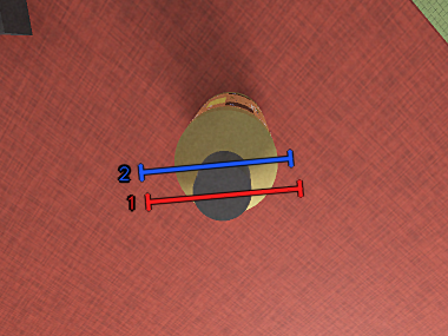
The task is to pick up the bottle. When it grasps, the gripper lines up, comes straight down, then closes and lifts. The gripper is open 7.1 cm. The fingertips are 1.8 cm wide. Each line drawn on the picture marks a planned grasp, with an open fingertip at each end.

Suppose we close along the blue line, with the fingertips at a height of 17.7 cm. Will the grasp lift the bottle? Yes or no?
Yes
